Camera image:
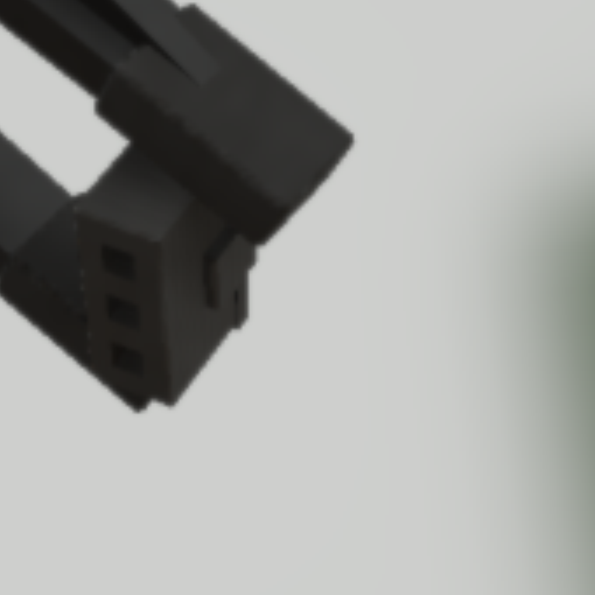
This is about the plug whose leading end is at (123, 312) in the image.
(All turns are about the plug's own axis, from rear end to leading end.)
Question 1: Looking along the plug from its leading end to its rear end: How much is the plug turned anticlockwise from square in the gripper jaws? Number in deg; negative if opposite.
25.8
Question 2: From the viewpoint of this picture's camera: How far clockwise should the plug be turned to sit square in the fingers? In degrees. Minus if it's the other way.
25.8
